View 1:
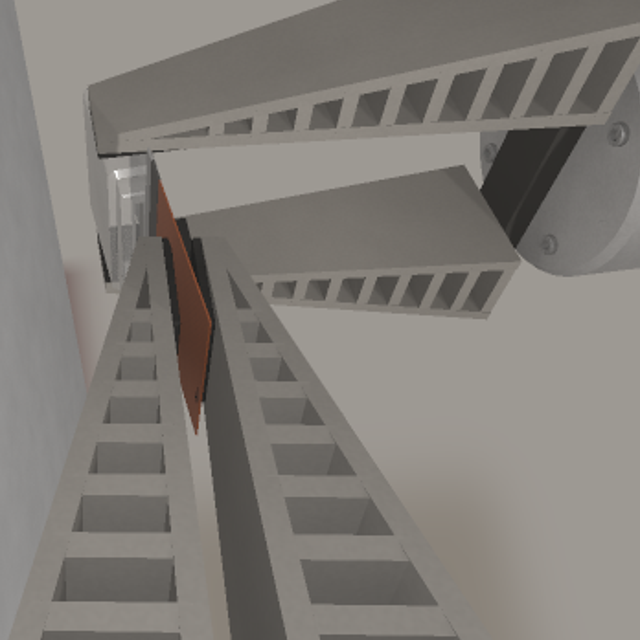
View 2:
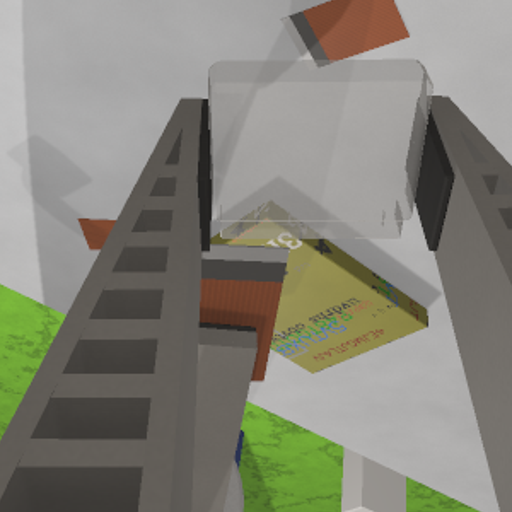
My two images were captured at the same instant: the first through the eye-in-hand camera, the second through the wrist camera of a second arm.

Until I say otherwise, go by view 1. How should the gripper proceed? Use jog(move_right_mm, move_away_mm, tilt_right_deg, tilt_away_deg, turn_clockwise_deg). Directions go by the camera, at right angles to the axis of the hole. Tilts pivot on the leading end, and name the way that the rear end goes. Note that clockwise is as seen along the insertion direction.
jog(-4.1, 17.5, 0, 6, -2)
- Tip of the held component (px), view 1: (146, 208)
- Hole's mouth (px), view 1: (139, 252)
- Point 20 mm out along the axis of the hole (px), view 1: (161, 323)
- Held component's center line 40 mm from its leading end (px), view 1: (195, 359)
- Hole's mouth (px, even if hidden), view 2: (308, 227)
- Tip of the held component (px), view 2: (221, 244)
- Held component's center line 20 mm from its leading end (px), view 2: (213, 309)
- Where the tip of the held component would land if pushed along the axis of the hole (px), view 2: (221, 228)
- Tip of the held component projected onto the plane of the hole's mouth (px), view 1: (141, 193)
